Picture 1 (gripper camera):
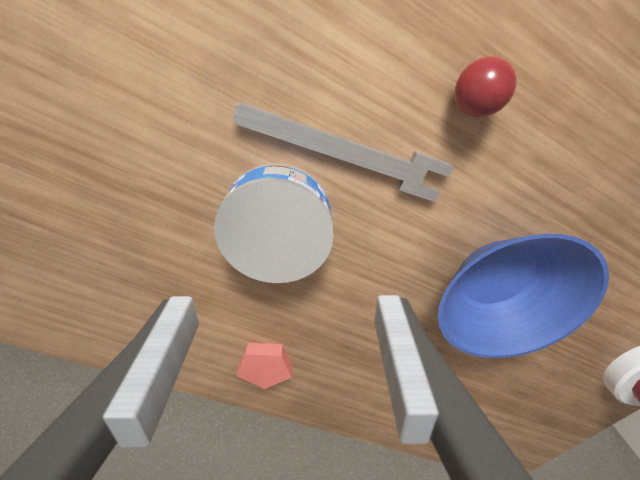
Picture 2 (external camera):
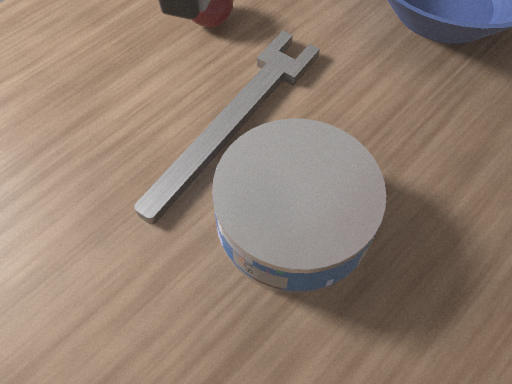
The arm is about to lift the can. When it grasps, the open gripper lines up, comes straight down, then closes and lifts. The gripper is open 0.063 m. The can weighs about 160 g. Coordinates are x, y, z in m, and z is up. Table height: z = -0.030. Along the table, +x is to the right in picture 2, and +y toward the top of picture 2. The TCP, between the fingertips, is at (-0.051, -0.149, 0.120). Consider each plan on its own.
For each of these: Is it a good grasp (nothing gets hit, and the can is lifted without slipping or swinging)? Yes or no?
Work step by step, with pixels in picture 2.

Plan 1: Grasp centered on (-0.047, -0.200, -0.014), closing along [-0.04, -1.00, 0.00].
Open fingertips: (241, 304) and (248, 188)
Their height above the table: 0.016 m
Way in: a finger hits the can at (235, 168).
Answer: No

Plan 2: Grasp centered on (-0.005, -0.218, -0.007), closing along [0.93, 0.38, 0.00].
Open fingertips: (272, 296) and (391, 248)
Their height above the table: 0.023 m
Way in: clear.
The fingers overlap it by 0.012 m from their tips.
They only catch its edge, so the first finger pushes it aside.
Answer: No
